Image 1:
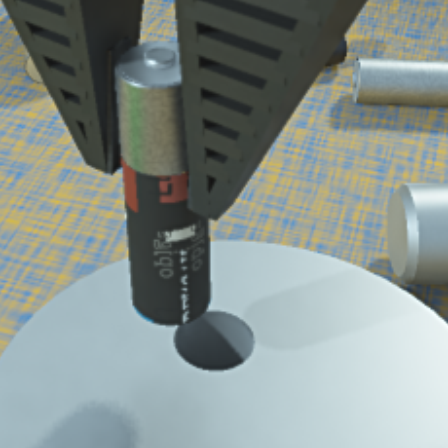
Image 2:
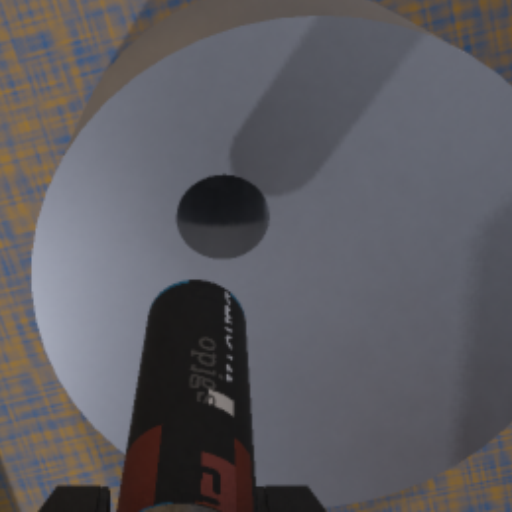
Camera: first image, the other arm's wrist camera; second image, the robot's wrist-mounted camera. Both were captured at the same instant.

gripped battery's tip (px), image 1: [171, 298]
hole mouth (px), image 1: [214, 339]
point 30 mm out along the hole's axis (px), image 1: [221, 219]
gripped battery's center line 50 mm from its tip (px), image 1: [160, 61]
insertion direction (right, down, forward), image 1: [-0.03, 0.84, 0.54]
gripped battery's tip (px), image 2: [196, 320]
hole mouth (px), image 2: [222, 217]
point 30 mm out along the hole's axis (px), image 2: [239, 346]
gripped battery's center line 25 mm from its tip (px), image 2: [188, 481]
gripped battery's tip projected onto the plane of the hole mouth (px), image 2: [194, 261]
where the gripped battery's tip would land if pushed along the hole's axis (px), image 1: [170, 356]
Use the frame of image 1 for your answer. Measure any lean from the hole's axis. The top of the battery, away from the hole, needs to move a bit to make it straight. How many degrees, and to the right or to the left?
3.2° to the right
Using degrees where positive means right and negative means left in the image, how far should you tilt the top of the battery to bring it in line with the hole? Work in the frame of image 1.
3.2°
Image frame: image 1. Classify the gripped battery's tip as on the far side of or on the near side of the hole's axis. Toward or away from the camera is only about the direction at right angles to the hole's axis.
near side
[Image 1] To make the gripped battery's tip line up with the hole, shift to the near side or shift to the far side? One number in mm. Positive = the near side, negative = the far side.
-4.7
